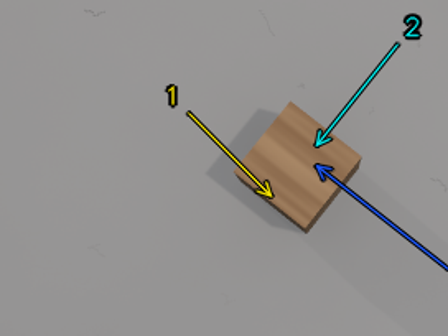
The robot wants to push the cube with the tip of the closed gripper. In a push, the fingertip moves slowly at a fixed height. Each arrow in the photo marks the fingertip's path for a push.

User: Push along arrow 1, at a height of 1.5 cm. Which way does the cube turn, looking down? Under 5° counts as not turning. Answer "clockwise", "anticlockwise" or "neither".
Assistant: anticlockwise
